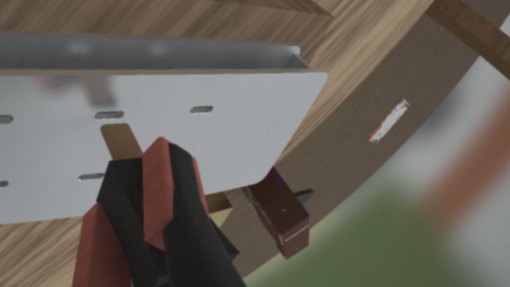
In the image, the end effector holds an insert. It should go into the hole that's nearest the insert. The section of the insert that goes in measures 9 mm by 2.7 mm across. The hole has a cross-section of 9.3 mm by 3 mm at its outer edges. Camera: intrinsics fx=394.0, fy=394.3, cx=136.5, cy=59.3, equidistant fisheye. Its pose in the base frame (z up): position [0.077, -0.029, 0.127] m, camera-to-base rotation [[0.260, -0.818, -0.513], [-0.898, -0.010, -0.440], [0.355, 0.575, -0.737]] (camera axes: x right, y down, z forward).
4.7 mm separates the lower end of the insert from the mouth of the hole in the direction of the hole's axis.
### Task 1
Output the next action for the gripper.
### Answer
It's lined up and straight, so slide it straight in.

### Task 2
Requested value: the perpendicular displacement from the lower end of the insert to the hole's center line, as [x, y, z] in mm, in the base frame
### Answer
[0.0, -0.1, 0.0]

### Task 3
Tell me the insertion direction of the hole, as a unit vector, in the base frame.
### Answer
[0.00, 0.00, -1.00]

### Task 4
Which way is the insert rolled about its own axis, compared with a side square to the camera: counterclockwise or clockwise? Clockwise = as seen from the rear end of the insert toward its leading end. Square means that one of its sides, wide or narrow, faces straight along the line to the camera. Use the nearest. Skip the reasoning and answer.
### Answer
Clockwise

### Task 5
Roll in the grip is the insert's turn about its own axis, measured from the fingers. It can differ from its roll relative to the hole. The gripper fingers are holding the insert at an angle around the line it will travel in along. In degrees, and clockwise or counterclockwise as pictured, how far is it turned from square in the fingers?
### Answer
25.1 degrees, counterclockwise

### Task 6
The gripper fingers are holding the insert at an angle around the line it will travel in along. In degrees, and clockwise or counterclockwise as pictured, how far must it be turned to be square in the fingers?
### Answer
25.1 degrees, clockwise

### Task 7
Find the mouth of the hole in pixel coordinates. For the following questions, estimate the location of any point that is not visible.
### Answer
x=109, y=115

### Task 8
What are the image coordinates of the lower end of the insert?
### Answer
x=114, y=126

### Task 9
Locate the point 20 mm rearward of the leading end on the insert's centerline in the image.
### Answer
x=139, y=181

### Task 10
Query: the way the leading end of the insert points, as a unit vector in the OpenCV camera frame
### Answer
[-0.35, -0.57, 0.74]

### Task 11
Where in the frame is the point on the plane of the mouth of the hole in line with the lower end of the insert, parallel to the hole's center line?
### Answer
x=109, y=115
